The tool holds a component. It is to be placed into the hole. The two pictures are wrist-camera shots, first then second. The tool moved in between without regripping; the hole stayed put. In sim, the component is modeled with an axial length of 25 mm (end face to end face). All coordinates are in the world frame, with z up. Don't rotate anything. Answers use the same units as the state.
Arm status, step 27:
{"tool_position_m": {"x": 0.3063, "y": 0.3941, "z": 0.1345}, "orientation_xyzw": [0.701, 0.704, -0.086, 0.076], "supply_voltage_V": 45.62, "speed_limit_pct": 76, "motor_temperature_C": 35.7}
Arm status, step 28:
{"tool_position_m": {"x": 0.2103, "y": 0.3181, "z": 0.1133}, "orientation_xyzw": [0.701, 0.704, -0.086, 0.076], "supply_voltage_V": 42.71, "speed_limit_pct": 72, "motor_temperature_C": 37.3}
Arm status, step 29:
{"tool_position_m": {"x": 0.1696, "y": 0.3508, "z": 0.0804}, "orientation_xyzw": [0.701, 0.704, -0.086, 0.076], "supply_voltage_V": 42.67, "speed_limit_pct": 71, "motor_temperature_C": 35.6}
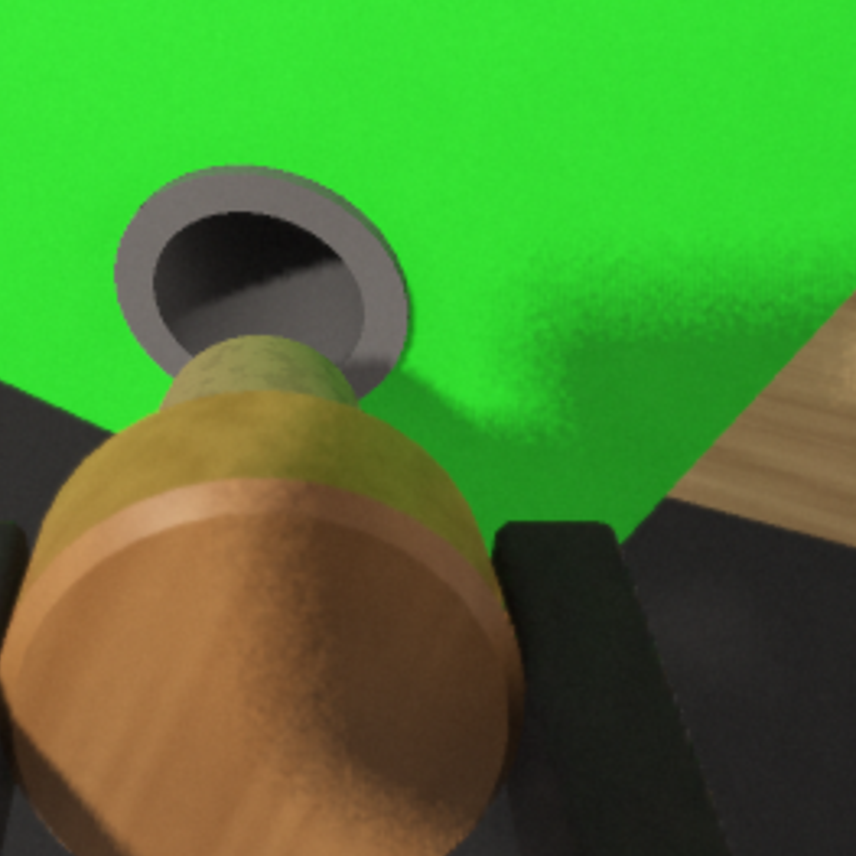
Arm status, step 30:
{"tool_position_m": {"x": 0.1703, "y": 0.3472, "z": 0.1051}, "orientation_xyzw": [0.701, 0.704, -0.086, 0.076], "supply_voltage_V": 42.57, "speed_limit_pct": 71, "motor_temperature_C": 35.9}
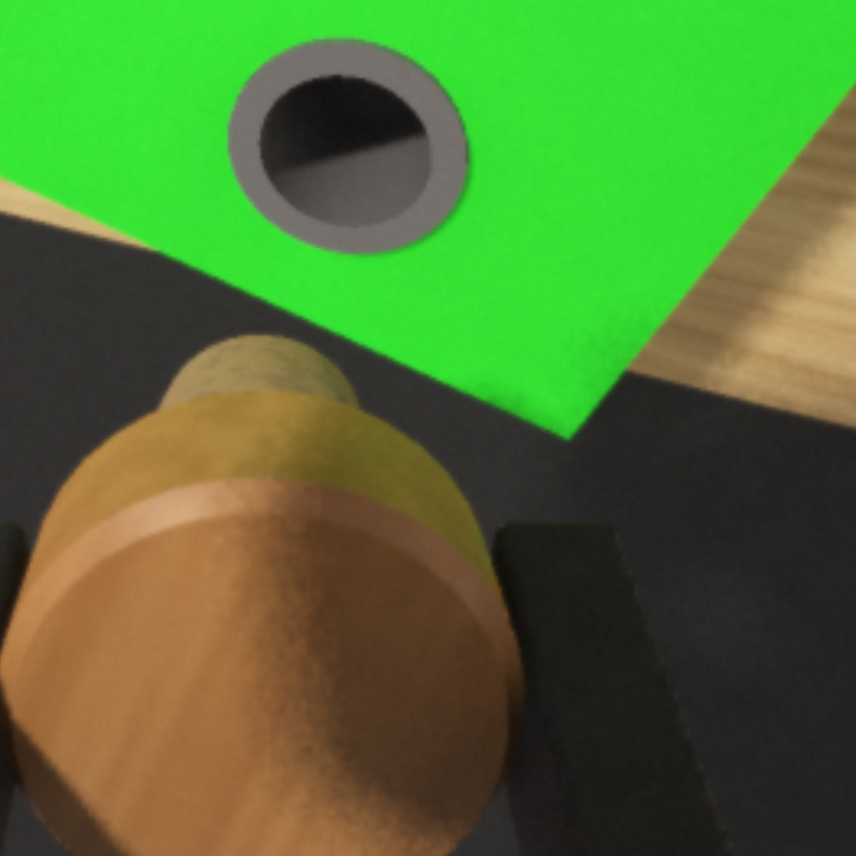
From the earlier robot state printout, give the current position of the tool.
{"x": 0.1703, "y": 0.3472, "z": 0.1051}

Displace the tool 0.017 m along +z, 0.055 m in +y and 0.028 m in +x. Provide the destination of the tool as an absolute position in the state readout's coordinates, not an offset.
{"x": 0.1983, "y": 0.4022, "z": 0.1221}

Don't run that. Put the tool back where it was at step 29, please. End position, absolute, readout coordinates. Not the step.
{"x": 0.1696, "y": 0.3508, "z": 0.0804}
